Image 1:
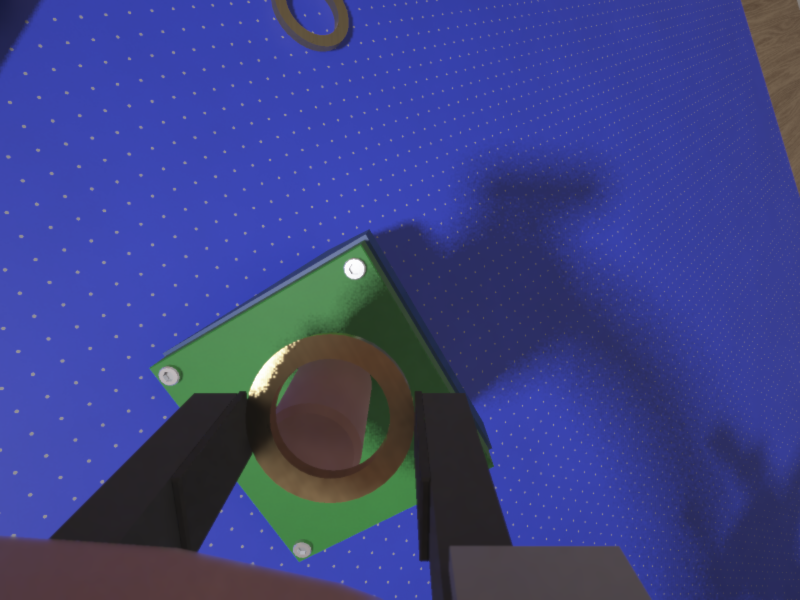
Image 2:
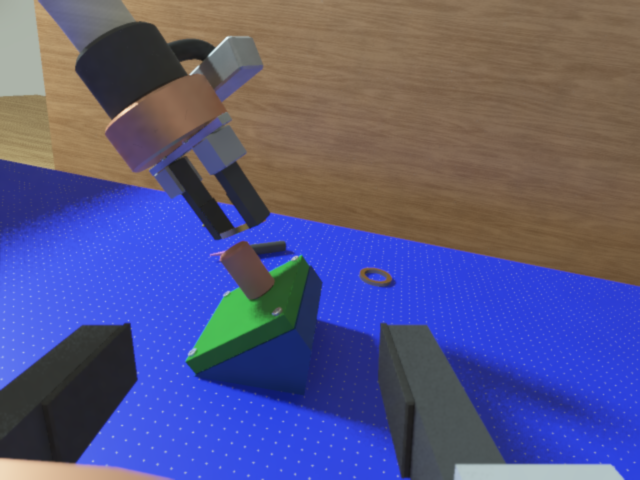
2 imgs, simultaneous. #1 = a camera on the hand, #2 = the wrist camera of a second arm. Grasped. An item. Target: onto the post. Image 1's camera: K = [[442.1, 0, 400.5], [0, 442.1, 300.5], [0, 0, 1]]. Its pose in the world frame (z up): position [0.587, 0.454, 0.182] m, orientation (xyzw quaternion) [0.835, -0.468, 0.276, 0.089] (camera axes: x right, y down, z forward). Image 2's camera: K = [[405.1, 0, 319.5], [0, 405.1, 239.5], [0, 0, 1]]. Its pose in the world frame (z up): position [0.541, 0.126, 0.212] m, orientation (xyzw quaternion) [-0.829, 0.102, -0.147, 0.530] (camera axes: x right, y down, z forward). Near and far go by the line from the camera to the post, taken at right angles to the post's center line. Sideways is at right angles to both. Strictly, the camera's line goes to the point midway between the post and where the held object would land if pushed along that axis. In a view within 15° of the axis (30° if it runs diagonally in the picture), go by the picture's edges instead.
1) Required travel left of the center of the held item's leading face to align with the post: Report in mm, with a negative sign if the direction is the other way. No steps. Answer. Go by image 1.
2.3
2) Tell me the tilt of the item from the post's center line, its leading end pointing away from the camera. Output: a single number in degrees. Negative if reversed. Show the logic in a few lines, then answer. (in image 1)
Leading end at x=333, y=413
10 mm back along its center line: x=325, y=426
If it were straight, that would be at x=326, y=437
The difference has a component of 9.9 px toward the camera
At about 4.39 px/mm, that's 9.9 / 4.39 = 2.3 mm
Its rear end leans asin(2.3 / 10) = 13° that way, so its leading end points away from the camera
So: 13
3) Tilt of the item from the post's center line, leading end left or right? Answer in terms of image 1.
right
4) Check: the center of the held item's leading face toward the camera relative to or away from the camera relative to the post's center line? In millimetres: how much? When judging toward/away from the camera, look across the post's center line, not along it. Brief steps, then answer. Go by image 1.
Image 1: leading end at x=333, y=413, post at x=310, y=453
Image 2: leading end at x=244, y=230, post at x=232, y=249
Let g be the gap along the axis, d the offset away from image 1's camera, and s the offset to the right in image 1
s ≈ 2.3 mm
In image 1 it looks -9.5 mm out along the axis: 0.57 g + 0.82 d - 0.01 s = -9.5
In image 2 it looks 6.5 mm out along the axis: 0.98 g - 0.05 d - 0.19 s = 6.5
Solving: g = 6.3 mm, d = -15.9 mm
So: toward, 15.9 mm
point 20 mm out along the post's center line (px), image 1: x=290, y=510
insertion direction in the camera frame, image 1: [0.00, -0.25, 0.97]
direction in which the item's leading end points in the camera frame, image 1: [0.00, -0.01, 1.00]
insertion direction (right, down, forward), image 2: [0.51, 0.81, 0.29]
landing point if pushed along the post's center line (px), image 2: x=249, y=236
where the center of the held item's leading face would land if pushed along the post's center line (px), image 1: x=337, y=400
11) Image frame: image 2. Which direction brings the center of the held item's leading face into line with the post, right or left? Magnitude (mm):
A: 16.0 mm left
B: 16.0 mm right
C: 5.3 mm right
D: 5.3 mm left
A
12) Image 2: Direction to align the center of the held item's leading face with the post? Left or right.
left
